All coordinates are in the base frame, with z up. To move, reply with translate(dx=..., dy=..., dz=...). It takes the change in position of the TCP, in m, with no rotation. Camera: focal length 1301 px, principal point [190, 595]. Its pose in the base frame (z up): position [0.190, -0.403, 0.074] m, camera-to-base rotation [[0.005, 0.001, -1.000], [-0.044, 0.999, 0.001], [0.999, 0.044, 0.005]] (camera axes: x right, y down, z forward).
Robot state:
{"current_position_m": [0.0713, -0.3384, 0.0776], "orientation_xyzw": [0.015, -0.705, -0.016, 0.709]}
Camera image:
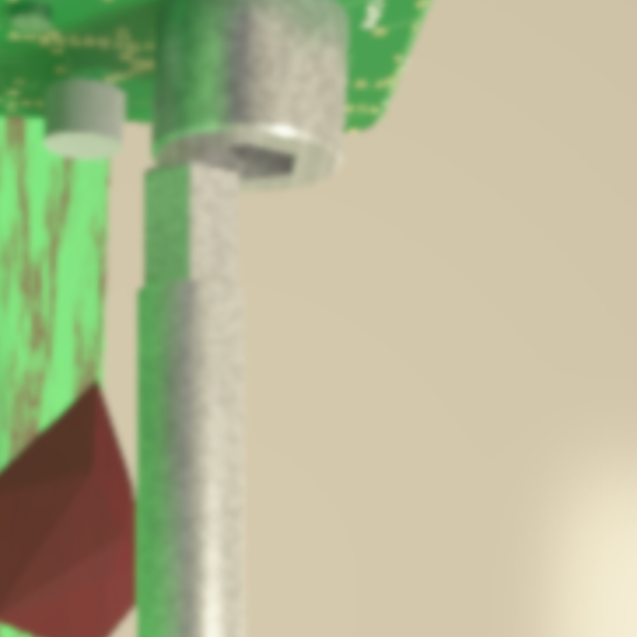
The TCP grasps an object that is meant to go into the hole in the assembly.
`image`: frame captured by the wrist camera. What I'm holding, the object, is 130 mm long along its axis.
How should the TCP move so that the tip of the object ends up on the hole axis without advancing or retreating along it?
translate(dx=-0.0011, dy=0.0000, dz=0.0046)
